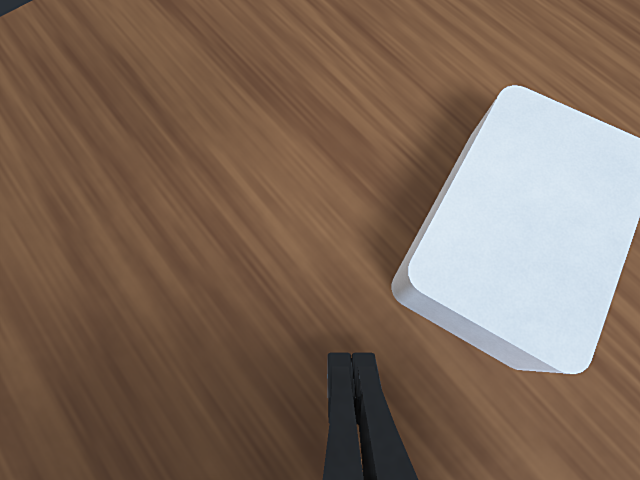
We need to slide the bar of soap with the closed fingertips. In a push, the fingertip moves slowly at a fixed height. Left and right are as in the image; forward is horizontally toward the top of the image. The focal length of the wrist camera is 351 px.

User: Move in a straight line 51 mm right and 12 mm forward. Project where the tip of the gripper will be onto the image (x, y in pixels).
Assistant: (507, 324)

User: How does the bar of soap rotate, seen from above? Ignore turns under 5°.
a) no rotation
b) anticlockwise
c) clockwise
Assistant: b

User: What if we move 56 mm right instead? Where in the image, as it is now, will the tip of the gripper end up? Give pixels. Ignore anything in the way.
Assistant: (529, 365)

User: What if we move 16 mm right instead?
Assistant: (401, 365)
